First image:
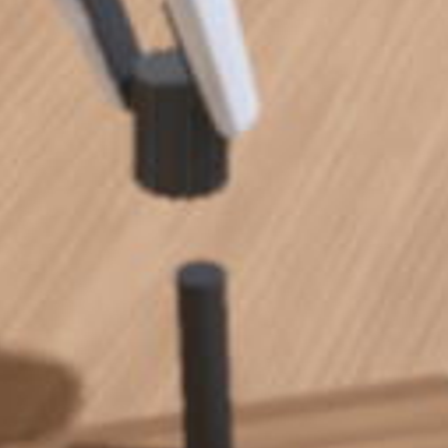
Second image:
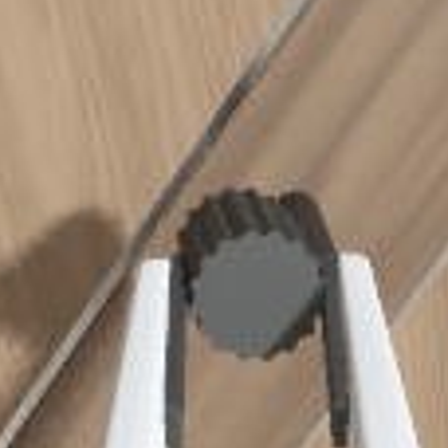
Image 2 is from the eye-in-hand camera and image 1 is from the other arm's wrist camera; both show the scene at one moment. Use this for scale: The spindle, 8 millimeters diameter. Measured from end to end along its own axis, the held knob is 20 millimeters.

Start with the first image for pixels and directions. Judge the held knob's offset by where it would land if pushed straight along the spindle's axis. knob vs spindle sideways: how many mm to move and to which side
2.5 mm, right

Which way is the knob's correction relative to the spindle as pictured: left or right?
Right

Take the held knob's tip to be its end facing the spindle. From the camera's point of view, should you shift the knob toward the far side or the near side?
The near side

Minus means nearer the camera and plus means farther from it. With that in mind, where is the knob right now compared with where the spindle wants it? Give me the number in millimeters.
+14.2 mm

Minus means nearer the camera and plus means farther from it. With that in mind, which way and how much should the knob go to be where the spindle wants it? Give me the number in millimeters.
-14.2 mm

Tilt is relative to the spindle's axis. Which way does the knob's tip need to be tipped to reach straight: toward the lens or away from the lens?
Toward the lens, by 3°.

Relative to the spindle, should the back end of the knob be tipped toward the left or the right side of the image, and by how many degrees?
Toward the left side, 3 degrees

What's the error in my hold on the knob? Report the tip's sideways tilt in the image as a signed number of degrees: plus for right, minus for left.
-3°

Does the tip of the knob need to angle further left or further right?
Further right
